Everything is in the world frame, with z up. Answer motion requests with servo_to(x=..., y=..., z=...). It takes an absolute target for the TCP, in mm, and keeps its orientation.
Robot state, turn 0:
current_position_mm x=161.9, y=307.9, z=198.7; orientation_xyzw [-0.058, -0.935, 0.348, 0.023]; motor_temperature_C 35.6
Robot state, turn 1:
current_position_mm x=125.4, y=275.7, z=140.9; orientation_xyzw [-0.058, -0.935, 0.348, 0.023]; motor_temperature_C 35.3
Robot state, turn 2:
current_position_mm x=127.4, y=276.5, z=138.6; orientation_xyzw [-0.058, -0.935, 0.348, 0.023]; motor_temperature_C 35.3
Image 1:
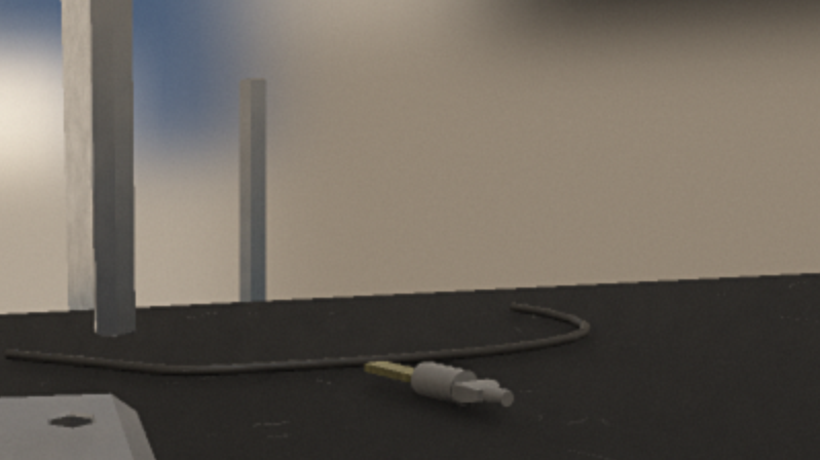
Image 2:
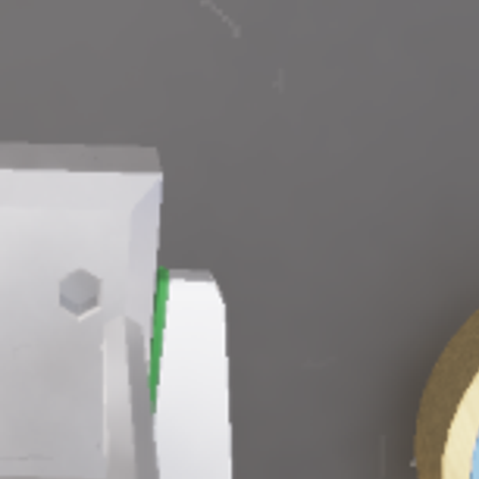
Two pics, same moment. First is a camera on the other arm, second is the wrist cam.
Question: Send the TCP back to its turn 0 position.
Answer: servo_to(x=161.9, y=307.9, z=198.7)

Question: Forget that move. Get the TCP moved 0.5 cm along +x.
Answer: servo_to(x=132.4, y=276.5, z=138.6)
